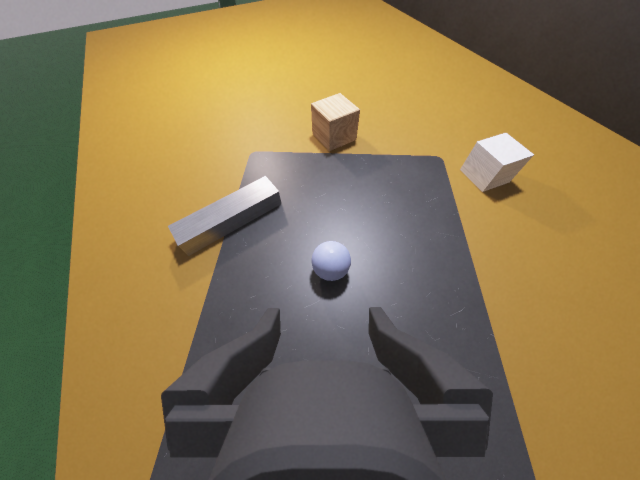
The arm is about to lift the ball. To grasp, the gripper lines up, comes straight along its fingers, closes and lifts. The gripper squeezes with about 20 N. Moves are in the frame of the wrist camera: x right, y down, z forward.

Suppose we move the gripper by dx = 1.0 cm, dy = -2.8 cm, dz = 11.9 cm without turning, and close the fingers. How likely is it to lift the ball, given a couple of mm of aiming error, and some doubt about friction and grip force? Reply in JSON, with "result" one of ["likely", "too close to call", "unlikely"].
{"result": "too close to call"}
